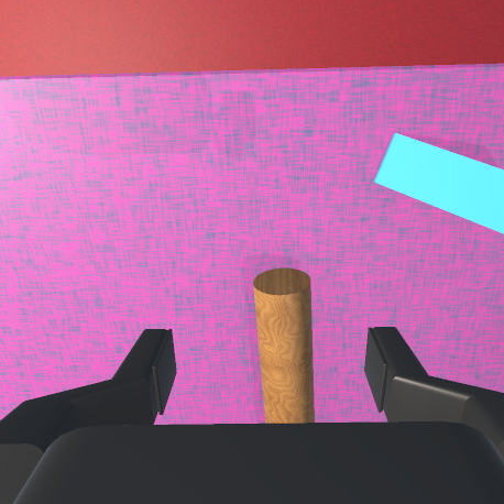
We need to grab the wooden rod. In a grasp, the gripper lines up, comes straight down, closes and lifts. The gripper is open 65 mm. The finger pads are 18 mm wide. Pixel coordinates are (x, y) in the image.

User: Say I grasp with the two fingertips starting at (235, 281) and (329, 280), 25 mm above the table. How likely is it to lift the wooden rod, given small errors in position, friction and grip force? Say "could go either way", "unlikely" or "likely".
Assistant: could go either way
